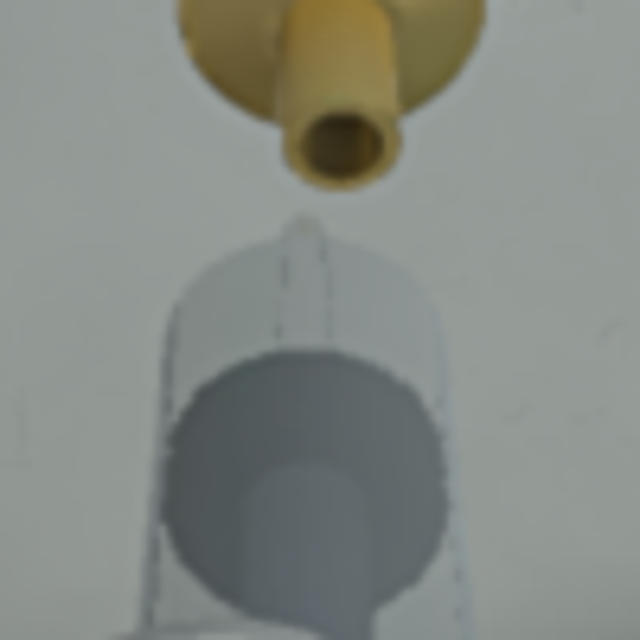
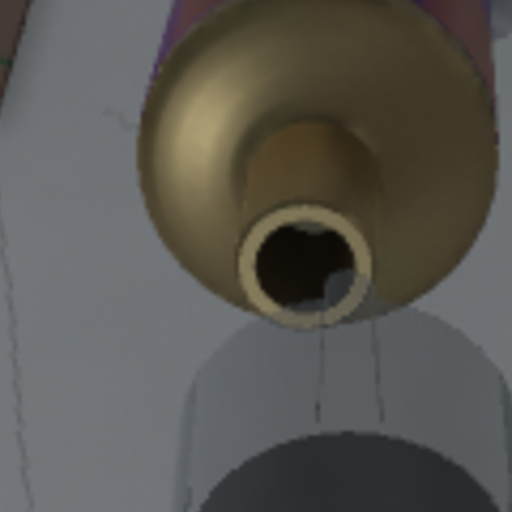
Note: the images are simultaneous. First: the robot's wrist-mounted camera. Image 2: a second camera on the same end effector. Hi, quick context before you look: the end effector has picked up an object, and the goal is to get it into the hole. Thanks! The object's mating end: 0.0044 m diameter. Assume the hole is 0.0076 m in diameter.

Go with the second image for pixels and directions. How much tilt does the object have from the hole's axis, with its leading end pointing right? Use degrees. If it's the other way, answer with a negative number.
-2

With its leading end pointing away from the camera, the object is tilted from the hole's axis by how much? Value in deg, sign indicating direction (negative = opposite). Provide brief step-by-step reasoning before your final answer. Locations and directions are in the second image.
Leading end at (348, 290)
20 mm back along its center line: (348, 451)
If it were straight, that would be at (339, 415)
The difference has a component of 36.0 px farther from the camera
At about 13.97 px/mm, that's 36.0 / 13.97 = 2.6 mm
Its tail end leans asin(2.6 / 20) = 7° that way, so its leading end points closer to the camera
Final answer: -7

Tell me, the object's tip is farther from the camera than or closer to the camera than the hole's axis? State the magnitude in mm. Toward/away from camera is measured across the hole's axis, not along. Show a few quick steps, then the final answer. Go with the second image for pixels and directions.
The second image: leading end at (348, 290), hole at (305, 267)
The first image: leading end at (305, 231), hole at (341, 146)
Let g be the gap along the axis, d the offset away from the second image's camera, and s the offset to the right in the second image
s ≈ 3.3 mm
In the second image it looks 1.3 mm out along the axis: 0.39 g + 0.92 d - 0.02 s = 1.3
In the first image it looks 6.9 mm out along the axis: 0.59 g - 0.79 d - 0.12 s = 6.9
Solving: g = 9.2 mm, d = -2.4 mm
Final answer: 2.4 mm closer

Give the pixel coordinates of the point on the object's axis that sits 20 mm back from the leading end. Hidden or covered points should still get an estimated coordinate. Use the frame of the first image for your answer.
(305, 365)

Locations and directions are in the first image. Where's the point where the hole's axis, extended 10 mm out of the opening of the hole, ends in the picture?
(347, 217)

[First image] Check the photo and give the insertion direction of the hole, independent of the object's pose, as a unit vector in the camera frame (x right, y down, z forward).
[-0.02, -0.60, 0.80]

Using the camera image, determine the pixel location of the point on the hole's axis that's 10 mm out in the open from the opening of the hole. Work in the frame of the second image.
(299, 322)

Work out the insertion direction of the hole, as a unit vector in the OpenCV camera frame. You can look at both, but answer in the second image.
[0.04, -0.37, 0.93]

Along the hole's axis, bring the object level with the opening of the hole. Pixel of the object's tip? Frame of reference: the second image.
(352, 241)

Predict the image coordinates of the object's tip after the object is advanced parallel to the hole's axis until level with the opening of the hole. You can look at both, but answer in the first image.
(302, 166)

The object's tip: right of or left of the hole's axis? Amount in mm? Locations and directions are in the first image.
3.6 mm left

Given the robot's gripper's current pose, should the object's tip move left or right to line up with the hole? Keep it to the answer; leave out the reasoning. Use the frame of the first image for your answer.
right
